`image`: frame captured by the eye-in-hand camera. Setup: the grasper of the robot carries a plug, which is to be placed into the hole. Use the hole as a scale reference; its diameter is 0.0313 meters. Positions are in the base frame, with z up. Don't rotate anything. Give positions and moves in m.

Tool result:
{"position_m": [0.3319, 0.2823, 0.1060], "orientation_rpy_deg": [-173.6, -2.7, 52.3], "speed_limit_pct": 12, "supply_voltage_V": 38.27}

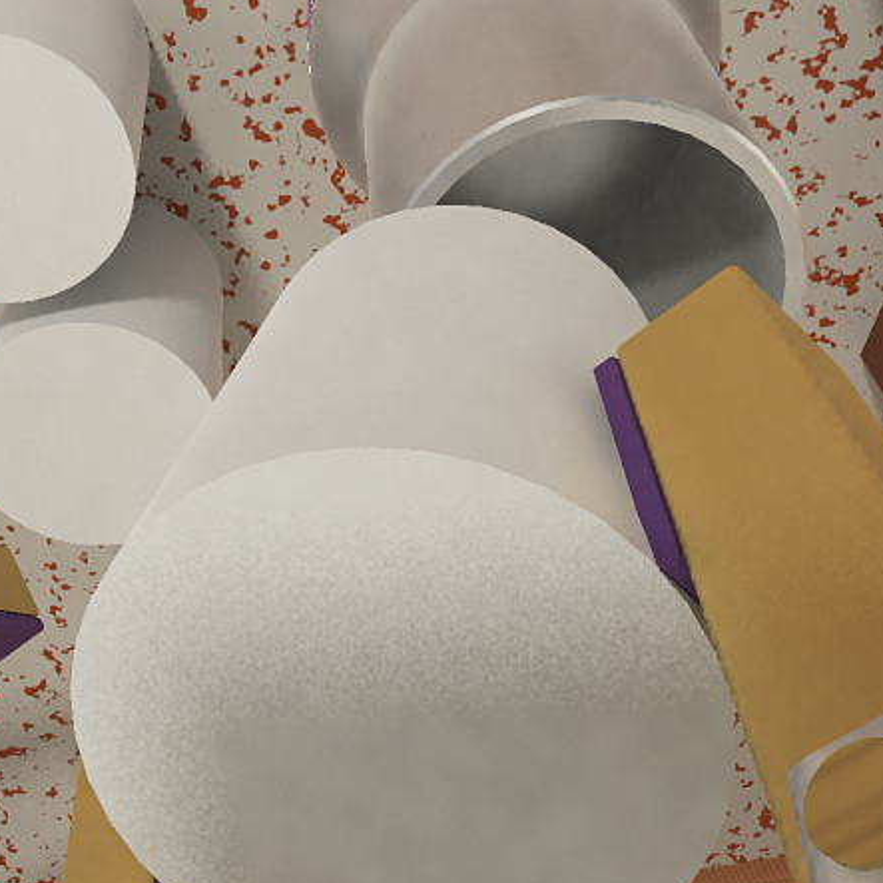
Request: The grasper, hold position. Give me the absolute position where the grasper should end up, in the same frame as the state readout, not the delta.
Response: [0.3319, 0.2823, 0.1060]
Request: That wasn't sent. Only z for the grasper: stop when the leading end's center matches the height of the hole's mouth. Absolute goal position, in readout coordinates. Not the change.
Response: [0.3319, 0.2823, 0.0862]
